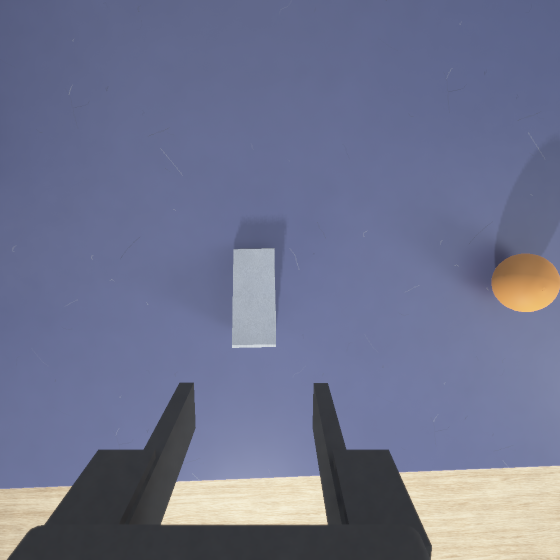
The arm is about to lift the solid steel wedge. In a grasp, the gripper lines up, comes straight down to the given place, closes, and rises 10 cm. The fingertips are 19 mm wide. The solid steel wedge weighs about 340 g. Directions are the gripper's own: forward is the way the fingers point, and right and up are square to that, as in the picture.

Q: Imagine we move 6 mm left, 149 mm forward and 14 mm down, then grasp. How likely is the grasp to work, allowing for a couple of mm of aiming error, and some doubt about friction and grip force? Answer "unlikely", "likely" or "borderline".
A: likely
